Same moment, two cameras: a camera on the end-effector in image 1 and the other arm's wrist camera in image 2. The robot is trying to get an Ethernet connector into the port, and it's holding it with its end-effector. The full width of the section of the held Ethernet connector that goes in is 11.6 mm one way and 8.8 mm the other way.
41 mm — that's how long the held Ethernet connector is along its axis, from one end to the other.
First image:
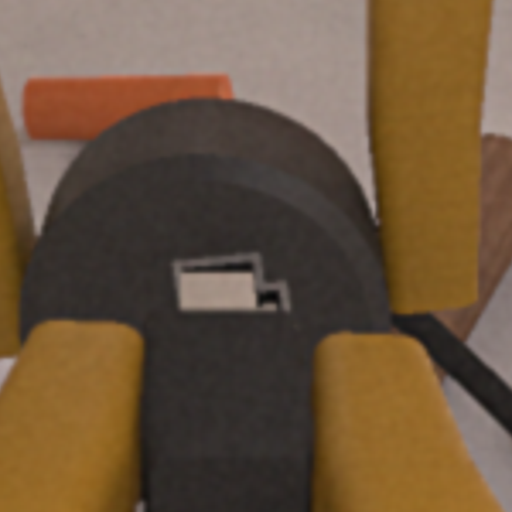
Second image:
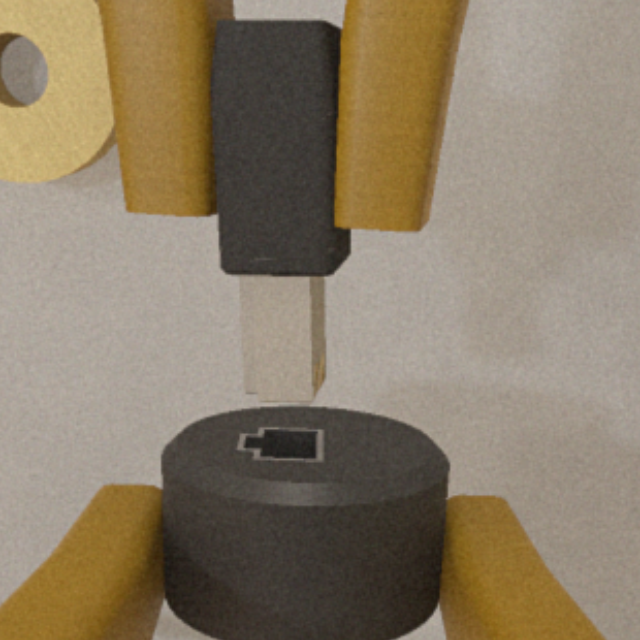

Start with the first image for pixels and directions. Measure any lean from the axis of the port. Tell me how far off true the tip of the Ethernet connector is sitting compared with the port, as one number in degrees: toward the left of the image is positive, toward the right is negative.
3°
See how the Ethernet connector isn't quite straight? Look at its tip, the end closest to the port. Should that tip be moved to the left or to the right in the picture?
Right
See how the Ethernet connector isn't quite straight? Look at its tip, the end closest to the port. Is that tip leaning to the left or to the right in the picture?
Left
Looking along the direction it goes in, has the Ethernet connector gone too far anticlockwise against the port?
No
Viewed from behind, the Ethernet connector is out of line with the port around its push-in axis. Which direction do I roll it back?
Counterclockwise
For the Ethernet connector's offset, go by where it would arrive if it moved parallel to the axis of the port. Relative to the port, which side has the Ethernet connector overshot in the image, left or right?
Left
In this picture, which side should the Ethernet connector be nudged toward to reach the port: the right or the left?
It should be nudged toward the right.
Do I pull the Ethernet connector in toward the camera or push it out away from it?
Push it out away from the camera, 2.3 mm.
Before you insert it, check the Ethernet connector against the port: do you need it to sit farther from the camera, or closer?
Farther
